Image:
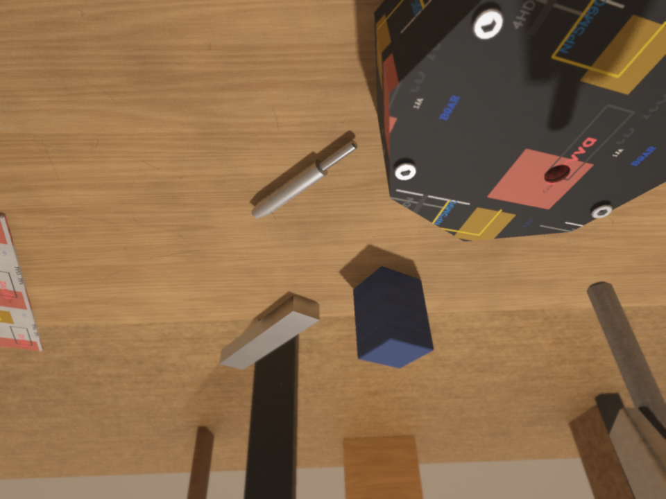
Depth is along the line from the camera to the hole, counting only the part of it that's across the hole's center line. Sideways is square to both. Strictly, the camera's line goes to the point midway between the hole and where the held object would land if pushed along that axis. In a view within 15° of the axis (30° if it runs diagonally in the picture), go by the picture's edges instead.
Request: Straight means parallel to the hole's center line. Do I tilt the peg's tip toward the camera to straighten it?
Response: No.

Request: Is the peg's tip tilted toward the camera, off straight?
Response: Yes.

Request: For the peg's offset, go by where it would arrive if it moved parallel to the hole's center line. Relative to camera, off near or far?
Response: Far

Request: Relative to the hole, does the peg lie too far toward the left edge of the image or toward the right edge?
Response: It lies too far toward the left edge.

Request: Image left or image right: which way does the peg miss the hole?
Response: Image left

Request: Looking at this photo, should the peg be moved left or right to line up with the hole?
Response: It should be moved right.
